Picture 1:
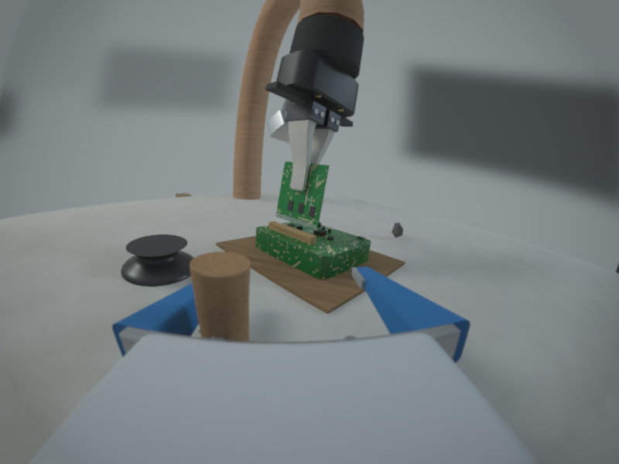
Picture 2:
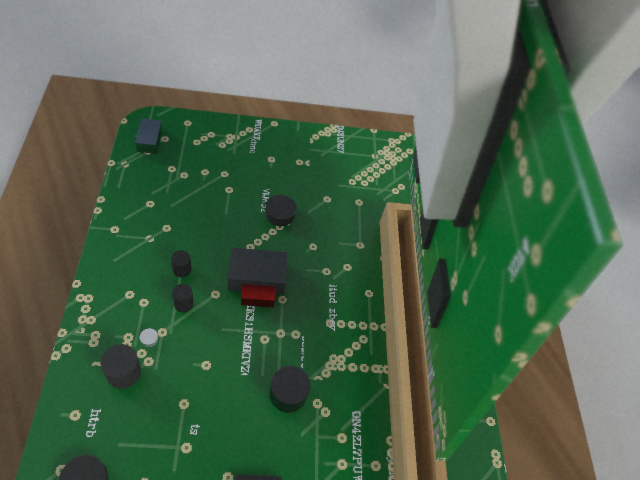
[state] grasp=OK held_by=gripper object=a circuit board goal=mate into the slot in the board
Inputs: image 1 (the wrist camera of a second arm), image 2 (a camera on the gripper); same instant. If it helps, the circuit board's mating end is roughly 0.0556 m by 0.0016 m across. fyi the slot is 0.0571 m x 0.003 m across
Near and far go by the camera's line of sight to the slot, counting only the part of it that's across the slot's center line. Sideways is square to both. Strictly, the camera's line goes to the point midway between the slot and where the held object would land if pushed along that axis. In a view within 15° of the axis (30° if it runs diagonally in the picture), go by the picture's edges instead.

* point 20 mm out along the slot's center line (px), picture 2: [450, 281]
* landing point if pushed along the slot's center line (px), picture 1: [294, 229]
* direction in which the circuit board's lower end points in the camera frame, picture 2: [-0.02, 0.57, 0.82]

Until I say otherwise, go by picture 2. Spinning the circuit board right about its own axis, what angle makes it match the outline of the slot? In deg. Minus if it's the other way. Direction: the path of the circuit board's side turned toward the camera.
0.1
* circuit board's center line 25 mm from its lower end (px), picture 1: [299, 196]
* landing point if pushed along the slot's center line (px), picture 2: [414, 312]
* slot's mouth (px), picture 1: [291, 228]

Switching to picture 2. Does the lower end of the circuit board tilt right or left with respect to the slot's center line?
right

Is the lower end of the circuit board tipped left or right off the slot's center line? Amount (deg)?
right, 5.6°
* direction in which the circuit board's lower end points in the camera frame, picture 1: [-0.17, 0.97, 0.17]
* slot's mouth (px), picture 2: [414, 336]

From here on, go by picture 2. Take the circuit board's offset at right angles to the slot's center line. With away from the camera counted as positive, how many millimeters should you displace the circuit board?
-4.4 mm

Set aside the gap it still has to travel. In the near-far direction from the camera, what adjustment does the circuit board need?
Move it nearer the camera.
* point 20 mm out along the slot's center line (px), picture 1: [292, 208]
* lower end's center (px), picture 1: [294, 222]
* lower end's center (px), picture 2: [424, 294]

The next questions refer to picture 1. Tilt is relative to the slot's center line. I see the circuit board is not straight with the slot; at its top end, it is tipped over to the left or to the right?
It is tipped to the right.

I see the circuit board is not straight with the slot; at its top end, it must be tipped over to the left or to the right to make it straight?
It must be tipped to the left.
